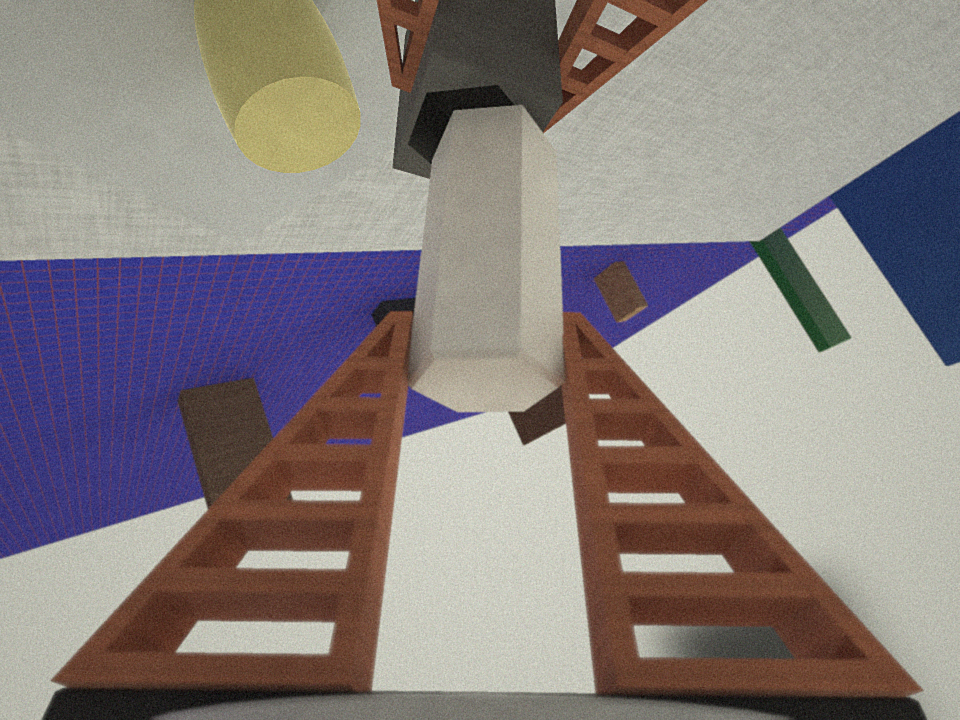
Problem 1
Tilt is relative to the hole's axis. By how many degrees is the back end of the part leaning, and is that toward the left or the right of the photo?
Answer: 2°, toward the left.

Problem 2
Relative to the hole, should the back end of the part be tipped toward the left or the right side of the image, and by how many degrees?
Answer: Toward the right side, 2 degrees

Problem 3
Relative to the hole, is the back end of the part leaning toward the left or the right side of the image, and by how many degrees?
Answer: Toward the left side, 2 degrees

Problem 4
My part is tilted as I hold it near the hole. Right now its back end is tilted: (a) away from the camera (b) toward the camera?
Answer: b

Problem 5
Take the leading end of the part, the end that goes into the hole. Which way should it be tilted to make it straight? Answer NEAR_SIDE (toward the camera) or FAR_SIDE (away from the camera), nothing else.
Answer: NEAR_SIDE

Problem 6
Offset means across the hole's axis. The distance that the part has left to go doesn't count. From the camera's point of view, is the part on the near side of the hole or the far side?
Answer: The far side.

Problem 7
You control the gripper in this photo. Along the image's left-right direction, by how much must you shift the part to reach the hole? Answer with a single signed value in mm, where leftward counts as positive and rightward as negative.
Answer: +5.7 mm
